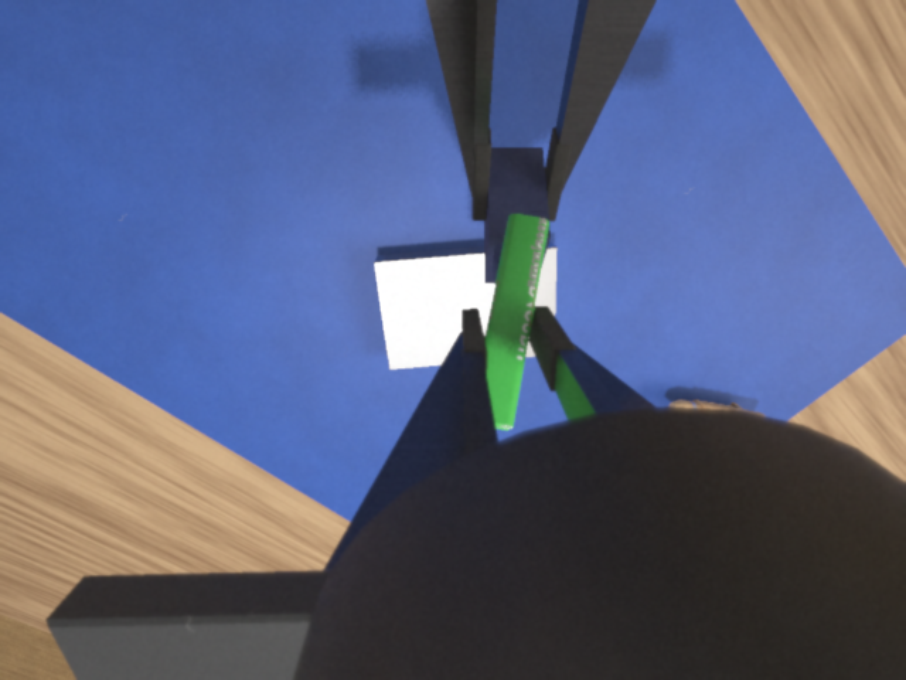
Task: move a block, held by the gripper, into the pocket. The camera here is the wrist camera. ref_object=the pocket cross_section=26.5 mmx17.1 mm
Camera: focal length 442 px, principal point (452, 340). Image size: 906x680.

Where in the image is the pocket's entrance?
(514, 262)

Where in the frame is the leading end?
(525, 233)

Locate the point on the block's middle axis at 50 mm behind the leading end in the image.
(497, 381)

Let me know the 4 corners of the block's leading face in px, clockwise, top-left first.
(509, 212), (550, 219), (539, 251), (503, 244)

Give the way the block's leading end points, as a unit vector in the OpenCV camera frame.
[0.21, -0.95, 0.23]

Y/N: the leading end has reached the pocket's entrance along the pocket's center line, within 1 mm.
No

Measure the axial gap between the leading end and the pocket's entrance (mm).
6.0 mm

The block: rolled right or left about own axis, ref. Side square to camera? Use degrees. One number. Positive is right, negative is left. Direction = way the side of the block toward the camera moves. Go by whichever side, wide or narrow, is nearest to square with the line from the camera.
+2

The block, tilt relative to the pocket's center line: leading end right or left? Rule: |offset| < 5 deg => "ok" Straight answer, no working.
Right

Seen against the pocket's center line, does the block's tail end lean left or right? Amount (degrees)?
Left, 12 deg

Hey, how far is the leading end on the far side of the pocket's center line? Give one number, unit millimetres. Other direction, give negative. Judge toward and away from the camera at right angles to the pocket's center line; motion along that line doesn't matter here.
-25.1

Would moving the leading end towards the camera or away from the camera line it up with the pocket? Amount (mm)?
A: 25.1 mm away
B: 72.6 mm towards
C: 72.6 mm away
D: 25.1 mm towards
A

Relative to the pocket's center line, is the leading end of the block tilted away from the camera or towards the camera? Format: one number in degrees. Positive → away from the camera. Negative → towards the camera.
-9

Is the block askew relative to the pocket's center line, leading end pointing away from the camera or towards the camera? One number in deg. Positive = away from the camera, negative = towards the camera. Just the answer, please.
-9
